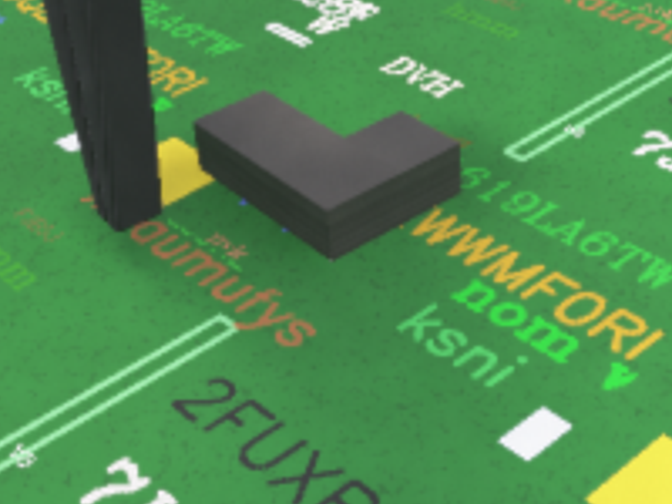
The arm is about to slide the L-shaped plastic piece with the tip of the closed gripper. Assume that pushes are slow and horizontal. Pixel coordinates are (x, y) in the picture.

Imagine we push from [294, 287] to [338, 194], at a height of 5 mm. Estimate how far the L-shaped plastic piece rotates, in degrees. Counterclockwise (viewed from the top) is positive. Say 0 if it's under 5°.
23
